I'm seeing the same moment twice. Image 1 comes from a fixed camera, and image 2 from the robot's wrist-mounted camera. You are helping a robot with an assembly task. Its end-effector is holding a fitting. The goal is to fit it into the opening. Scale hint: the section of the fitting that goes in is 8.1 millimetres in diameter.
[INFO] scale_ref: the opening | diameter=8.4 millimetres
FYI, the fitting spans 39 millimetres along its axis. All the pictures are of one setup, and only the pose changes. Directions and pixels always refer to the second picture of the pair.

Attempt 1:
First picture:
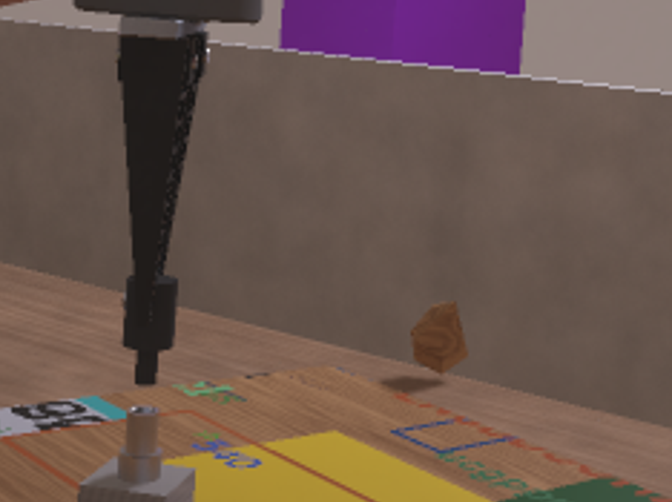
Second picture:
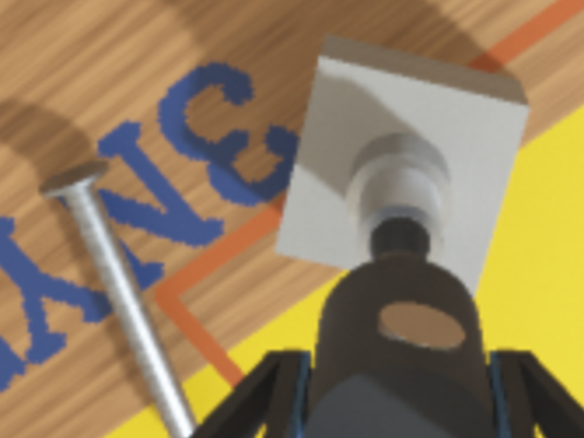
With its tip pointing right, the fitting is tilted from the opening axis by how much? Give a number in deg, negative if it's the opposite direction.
0
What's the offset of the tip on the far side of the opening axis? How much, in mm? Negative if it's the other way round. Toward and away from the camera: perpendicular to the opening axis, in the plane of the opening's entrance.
0
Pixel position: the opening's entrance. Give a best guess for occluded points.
(399, 245)

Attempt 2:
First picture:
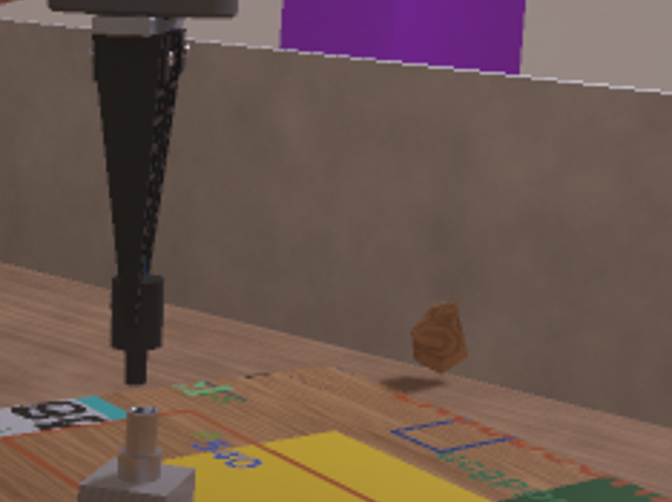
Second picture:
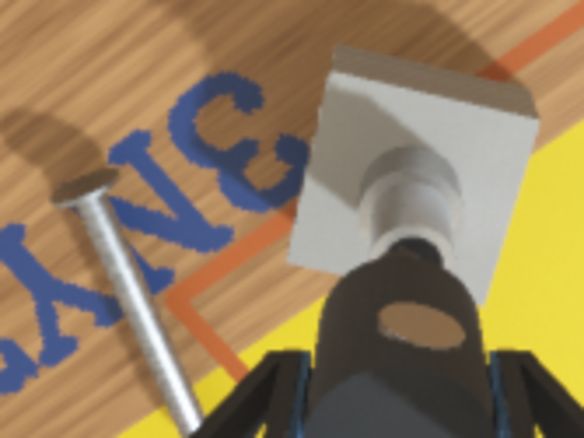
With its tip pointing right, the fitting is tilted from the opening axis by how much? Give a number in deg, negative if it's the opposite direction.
0
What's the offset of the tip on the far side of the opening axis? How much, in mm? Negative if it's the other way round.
-4
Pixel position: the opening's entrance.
(412, 265)

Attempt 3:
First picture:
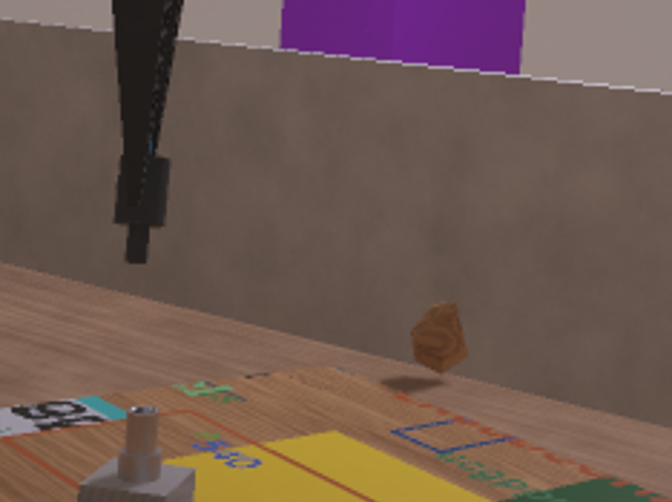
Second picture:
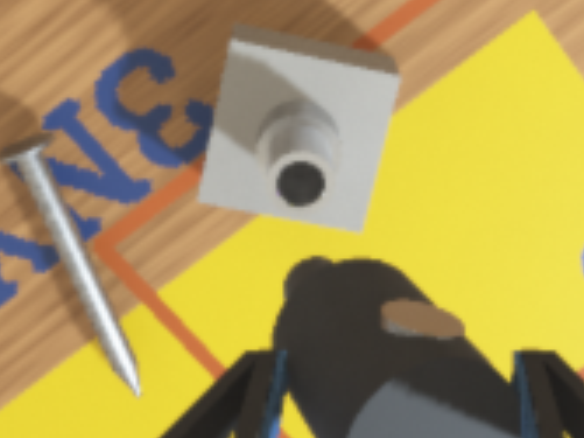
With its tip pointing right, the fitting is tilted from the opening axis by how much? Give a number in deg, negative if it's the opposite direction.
-16
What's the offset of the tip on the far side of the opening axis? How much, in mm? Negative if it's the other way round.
-7
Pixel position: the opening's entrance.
(300, 184)

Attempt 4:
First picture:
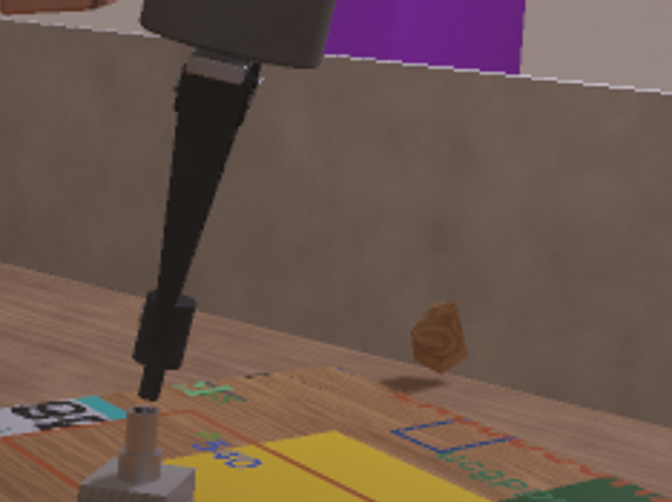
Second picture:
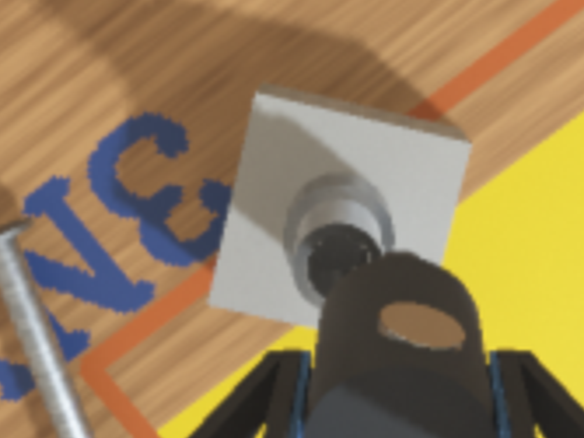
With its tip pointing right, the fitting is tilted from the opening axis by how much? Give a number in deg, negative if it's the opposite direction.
3
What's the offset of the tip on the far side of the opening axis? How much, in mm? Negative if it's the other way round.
1
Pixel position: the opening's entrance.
(338, 268)
